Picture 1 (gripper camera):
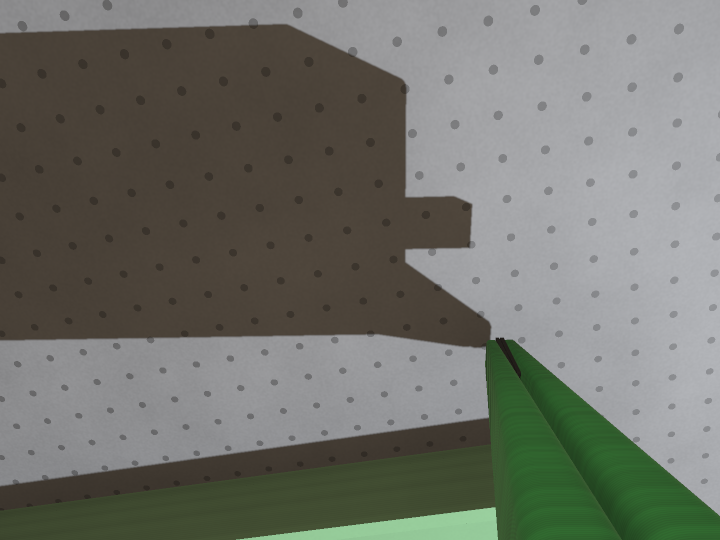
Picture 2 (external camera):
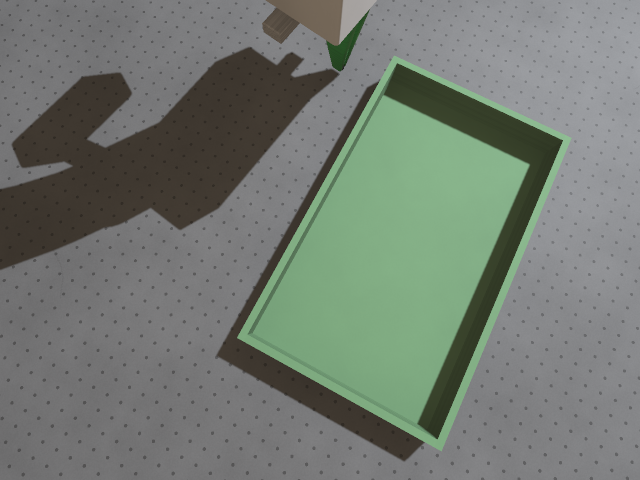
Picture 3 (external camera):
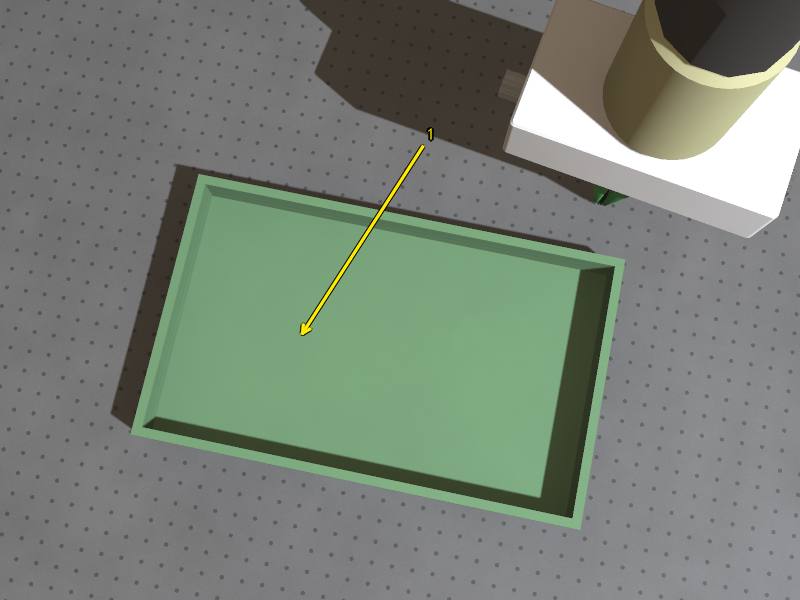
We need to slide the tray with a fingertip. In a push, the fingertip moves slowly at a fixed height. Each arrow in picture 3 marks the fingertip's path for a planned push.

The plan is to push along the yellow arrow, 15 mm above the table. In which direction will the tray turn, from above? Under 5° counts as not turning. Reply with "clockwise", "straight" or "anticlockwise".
anticlockwise

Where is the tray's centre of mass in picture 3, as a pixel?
[382, 350]
